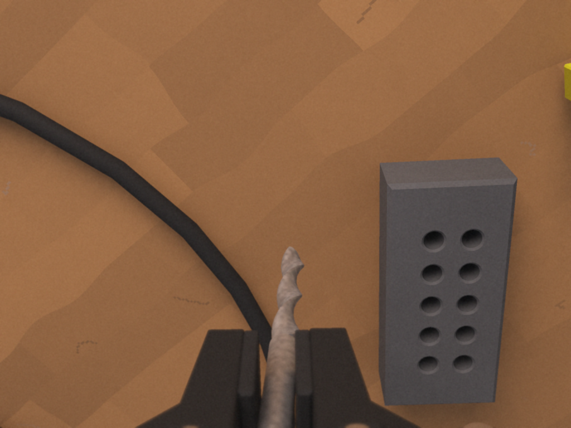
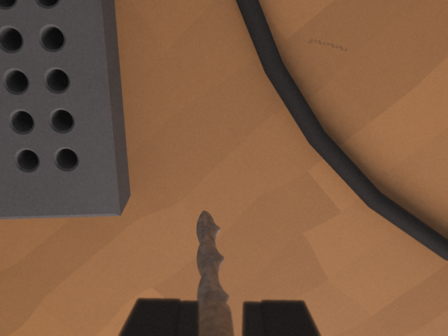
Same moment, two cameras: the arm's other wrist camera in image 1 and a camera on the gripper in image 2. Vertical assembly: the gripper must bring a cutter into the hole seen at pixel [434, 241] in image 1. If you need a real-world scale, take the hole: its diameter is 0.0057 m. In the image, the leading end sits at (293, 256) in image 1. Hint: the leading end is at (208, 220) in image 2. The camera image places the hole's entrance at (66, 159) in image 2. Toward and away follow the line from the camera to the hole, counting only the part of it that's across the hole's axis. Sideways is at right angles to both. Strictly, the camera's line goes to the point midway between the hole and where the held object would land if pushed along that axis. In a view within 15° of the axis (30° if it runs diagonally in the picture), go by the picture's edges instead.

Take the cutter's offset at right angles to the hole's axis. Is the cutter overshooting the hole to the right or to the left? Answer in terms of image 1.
left
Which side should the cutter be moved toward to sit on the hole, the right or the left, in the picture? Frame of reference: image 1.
right
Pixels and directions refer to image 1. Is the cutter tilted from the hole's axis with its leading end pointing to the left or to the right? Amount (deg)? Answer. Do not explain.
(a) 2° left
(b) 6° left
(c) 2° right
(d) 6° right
c
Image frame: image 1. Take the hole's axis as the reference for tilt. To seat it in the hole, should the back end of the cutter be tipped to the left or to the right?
right
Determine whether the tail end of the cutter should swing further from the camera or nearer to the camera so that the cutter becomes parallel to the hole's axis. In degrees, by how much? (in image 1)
Further, 2°
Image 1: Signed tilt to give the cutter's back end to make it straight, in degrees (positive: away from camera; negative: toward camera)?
+2°
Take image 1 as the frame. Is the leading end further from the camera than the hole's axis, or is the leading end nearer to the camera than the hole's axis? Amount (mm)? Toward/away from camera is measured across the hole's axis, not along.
Nearer, 16.7 mm
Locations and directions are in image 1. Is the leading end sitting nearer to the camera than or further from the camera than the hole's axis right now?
Nearer
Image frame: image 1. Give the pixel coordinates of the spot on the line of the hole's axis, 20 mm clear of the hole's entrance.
(449, 277)
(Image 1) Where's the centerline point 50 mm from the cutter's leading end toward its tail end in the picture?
(279, 389)
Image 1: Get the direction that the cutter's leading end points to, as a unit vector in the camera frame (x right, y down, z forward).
[0.06, -0.39, 0.92]
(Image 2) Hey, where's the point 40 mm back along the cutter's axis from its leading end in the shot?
(214, 324)
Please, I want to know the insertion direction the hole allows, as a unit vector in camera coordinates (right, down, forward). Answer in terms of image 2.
[-0.02, -0.28, 0.96]
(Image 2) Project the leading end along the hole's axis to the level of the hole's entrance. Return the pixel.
(209, 188)
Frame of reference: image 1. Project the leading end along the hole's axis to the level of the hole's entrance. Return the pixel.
(294, 216)
